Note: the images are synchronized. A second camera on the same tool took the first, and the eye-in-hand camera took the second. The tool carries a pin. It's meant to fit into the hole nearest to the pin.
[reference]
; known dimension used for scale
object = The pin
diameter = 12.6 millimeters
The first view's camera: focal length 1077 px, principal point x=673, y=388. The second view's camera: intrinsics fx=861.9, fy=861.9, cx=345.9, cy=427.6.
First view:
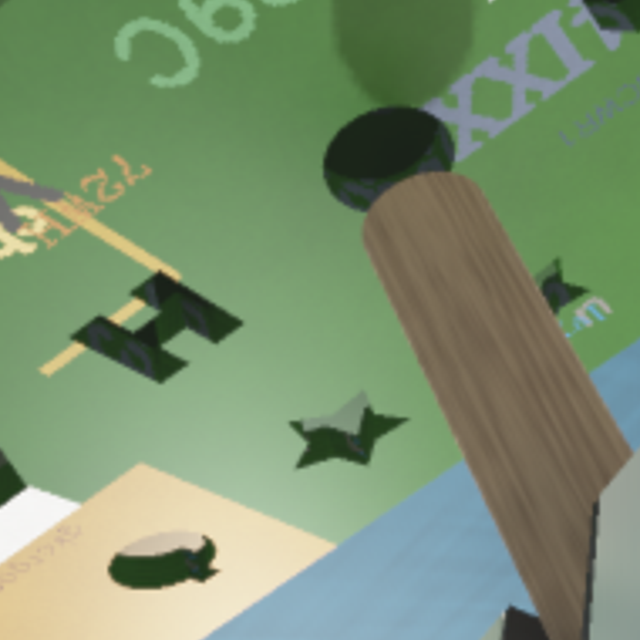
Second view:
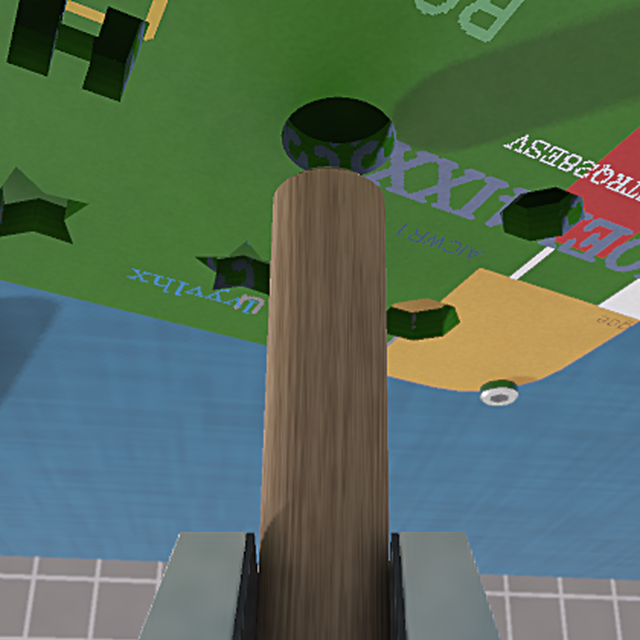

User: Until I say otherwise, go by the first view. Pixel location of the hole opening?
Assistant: x=390, y=162
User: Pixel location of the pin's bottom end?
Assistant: x=420, y=213
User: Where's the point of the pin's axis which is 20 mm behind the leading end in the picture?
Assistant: x=499, y=363
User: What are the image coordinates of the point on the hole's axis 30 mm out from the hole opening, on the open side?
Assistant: x=491, y=385
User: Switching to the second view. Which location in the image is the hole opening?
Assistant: x=338, y=140
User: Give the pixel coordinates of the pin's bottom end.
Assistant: x=329, y=193
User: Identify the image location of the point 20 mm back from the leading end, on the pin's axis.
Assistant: x=327, y=353
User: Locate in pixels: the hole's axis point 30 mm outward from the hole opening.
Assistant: x=337, y=374
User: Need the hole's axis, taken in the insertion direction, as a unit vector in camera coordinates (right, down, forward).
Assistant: [0.00, -0.92, 0.40]
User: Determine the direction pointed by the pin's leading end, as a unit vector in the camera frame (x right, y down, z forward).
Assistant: [0.00, -0.94, 0.35]
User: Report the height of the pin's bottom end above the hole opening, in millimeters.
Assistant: 6.0
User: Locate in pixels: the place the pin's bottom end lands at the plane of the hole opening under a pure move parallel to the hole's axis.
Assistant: x=329, y=151
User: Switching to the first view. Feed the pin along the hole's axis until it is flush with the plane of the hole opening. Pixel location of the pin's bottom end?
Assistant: x=403, y=174
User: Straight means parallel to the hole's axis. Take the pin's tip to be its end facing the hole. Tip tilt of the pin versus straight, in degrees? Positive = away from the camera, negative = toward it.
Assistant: -2.5°
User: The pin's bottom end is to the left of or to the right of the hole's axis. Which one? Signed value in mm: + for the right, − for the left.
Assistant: +0.6
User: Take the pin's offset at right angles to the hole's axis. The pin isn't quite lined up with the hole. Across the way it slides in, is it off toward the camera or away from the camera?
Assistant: away
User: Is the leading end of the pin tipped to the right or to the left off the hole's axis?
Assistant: left
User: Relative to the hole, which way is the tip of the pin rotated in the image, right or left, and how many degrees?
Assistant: Left, 2.3 degrees
